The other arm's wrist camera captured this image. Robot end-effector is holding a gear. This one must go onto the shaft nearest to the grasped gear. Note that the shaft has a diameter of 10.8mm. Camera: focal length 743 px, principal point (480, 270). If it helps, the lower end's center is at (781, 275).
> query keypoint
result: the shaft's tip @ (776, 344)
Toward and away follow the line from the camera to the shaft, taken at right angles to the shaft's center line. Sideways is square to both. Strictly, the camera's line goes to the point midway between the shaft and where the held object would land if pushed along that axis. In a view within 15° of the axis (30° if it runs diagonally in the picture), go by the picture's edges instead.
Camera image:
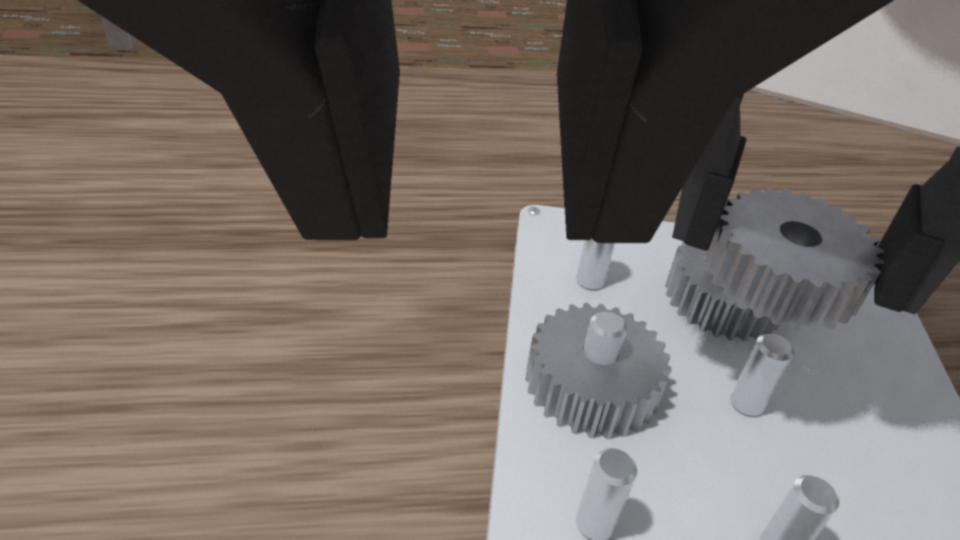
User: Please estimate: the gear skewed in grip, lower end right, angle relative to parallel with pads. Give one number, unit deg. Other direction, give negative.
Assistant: 0.2
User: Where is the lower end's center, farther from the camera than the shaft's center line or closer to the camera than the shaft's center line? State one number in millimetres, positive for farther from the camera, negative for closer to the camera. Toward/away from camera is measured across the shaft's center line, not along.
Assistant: 3.1
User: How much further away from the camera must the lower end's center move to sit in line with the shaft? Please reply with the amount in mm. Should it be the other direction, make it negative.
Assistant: -3.1
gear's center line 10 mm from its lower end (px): (794, 248)
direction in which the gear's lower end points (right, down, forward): [-0.08, 0.75, 0.65]
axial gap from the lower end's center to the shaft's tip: 20.6 mm
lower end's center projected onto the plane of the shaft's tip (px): (756, 327)
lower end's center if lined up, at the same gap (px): (803, 292)
